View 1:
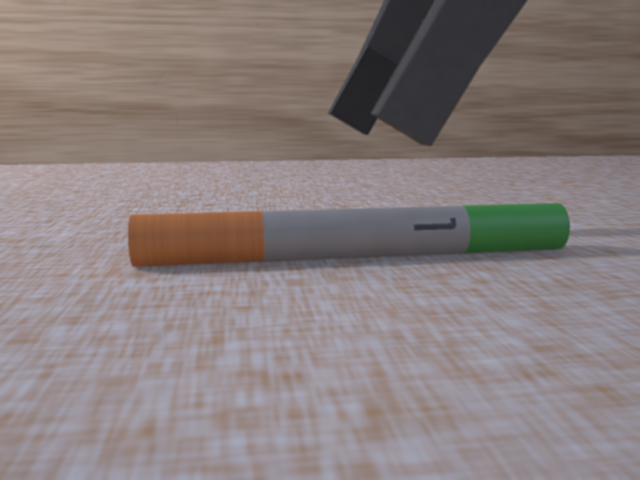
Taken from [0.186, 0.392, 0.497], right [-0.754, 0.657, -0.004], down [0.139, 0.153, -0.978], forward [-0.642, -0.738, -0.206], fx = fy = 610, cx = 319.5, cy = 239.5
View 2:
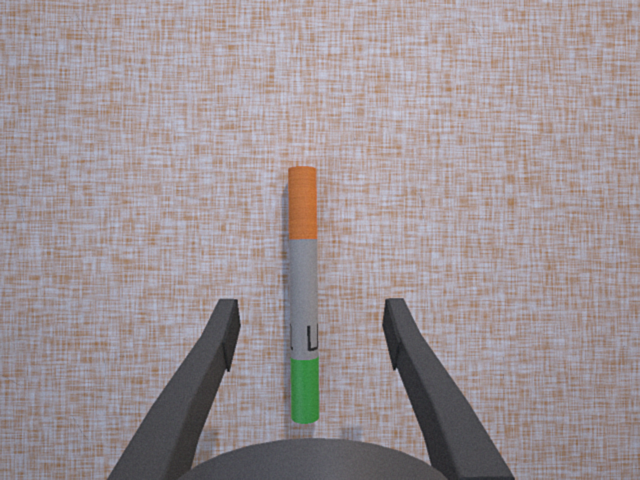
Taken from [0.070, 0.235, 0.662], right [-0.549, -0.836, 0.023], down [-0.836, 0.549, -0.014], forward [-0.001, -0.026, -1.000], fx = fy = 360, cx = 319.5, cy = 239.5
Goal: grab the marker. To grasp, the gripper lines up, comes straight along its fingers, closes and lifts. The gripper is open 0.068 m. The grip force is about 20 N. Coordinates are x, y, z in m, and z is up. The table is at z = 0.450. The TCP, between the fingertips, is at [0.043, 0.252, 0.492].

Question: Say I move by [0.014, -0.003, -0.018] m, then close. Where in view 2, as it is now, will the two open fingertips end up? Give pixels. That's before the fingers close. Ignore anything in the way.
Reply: [237, 280] and [367, 279]

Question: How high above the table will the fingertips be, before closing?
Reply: 0.024 m

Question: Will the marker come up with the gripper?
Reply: No.

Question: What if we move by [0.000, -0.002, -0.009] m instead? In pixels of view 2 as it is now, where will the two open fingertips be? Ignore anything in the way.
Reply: [246, 306] and [383, 306]

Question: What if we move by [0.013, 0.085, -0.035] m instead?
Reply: [111, 365] and [233, 364]

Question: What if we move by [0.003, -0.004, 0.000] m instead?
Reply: [242, 302] and [386, 302]
